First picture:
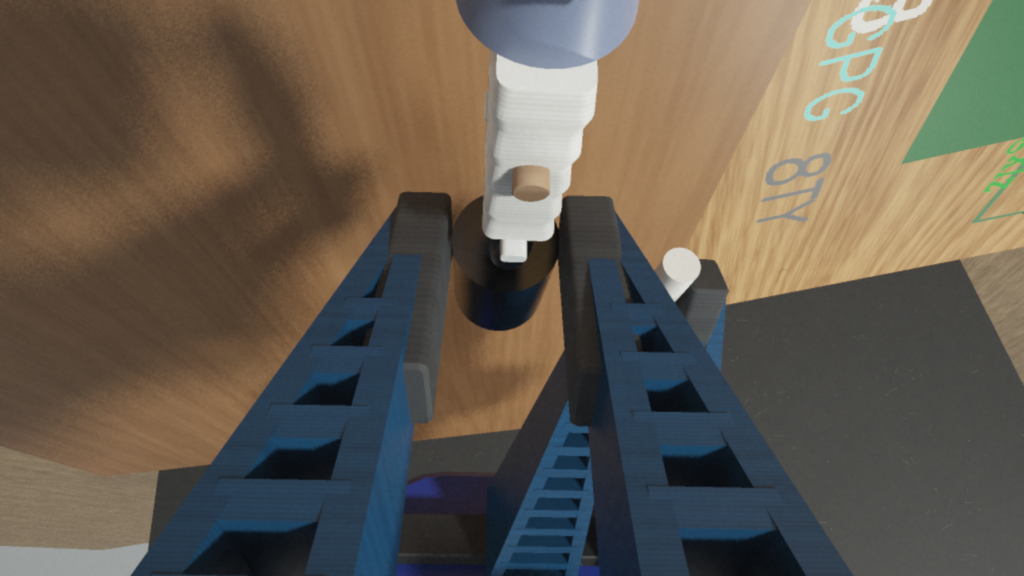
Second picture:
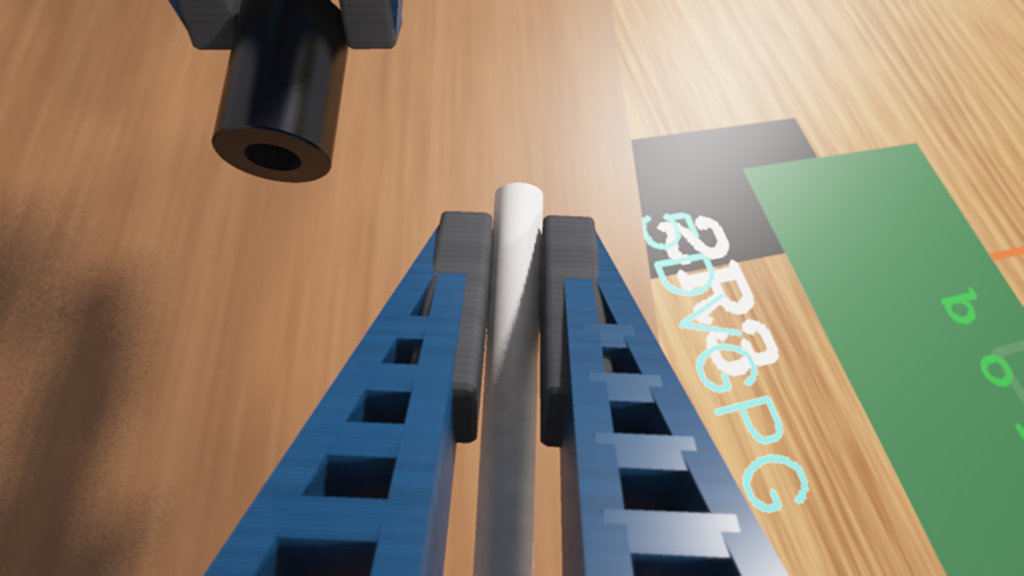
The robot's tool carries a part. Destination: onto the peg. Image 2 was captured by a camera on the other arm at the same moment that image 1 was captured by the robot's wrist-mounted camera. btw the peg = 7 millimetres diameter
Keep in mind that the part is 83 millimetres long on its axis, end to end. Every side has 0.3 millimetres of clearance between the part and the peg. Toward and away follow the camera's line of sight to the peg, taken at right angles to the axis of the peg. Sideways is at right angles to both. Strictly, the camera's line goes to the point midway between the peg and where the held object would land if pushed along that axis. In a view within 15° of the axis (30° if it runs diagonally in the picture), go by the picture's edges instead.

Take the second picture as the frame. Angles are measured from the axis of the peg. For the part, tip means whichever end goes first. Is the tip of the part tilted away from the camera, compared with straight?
Yes

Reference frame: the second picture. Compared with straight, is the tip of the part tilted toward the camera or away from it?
The tip is tilted 3.8° away from the camera.
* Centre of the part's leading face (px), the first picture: [498, 288]
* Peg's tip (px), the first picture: [681, 264]
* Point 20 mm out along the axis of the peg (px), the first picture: [724, 212]
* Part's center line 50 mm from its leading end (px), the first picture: [523, 134]
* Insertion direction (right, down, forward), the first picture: [-0.07, 0.38, 0.92]
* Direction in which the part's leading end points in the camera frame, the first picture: [-0.07, 0.31, 0.95]
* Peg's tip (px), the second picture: [518, 195]
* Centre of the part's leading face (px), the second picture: [272, 157]
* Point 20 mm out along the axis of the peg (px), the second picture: [523, 84]
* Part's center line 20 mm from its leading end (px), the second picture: [294, 36]
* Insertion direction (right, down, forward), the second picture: [-0.04, 0.93, -0.37]
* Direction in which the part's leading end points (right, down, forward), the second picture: [-0.04, 0.95, -0.30]
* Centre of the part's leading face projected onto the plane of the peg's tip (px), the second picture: [272, 161]
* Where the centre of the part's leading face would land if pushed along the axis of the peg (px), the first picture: [498, 290]

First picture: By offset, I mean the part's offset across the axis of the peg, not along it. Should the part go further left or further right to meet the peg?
right
